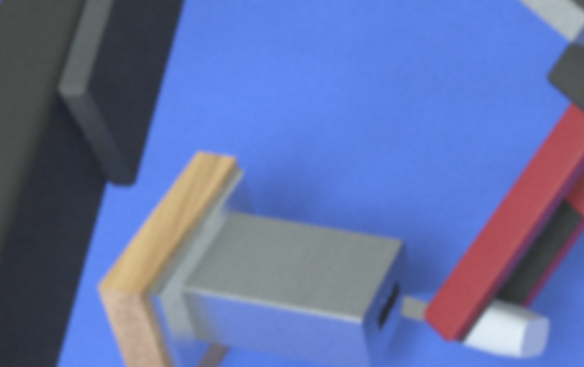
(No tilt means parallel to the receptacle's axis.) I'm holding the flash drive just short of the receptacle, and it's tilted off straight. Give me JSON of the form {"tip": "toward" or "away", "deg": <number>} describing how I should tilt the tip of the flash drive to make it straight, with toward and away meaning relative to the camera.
{"tip": "toward", "deg": 11}

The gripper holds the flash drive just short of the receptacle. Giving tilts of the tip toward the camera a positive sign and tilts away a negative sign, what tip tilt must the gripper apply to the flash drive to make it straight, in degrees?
+11°

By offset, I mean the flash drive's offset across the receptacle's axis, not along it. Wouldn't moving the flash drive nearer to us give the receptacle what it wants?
No

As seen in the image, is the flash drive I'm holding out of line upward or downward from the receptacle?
upward

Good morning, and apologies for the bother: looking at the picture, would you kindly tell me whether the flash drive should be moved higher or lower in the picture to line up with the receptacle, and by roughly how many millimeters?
Lower, by 1 mm

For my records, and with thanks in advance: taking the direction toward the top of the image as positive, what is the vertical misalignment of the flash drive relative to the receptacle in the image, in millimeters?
+1 mm

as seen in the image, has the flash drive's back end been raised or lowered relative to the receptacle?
it's been lowered.

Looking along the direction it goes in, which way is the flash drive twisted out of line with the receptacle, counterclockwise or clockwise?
It's twisted 41° clockwise out of line.
